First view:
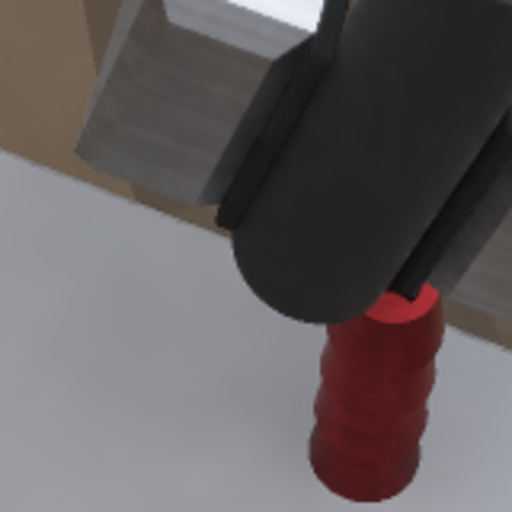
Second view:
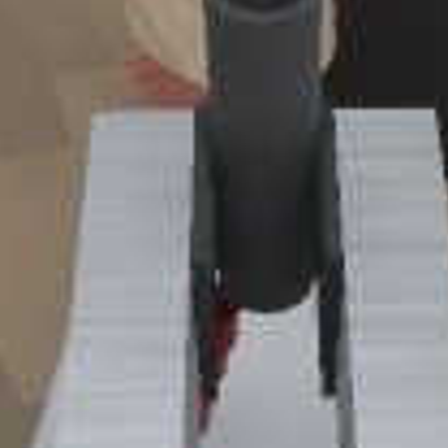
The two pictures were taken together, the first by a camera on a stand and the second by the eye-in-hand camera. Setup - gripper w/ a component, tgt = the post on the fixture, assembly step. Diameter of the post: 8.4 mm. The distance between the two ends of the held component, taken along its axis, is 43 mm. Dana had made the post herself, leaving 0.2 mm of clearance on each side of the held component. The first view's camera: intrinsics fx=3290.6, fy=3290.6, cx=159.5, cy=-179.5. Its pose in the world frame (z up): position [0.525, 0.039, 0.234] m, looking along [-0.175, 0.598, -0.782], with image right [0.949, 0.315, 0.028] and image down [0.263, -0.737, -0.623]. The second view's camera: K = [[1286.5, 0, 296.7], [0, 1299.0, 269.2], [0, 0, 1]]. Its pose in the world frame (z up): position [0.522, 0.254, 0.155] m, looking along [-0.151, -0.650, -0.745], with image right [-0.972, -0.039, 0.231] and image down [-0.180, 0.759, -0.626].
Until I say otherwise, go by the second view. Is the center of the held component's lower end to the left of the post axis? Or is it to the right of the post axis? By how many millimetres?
right, 5.2 mm
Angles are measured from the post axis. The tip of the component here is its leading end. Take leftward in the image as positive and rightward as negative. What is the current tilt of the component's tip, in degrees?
-13°
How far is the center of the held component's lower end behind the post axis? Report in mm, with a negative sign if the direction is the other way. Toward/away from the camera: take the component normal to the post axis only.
2.7
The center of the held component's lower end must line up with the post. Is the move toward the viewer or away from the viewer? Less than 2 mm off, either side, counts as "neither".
toward
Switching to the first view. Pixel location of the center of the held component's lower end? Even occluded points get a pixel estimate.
(310, 250)
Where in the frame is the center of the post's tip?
(392, 281)
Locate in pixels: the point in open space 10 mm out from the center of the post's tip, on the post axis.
(404, 204)
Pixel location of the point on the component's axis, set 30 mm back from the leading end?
(446, 31)
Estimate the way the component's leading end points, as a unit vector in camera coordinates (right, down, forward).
[-0.24, 0.55, 0.80]
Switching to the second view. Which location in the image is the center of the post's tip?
(213, 301)
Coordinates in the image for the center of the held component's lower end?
(267, 278)
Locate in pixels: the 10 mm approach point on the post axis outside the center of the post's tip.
(229, 247)
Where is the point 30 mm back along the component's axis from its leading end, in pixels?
(264, 85)
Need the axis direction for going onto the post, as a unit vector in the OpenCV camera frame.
[-0.23, 0.63, 0.74]
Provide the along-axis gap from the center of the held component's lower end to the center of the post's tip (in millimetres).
3.8 mm
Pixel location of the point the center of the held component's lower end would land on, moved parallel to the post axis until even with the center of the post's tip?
(260, 297)
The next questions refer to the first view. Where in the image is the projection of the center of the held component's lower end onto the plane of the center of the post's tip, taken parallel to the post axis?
(307, 279)
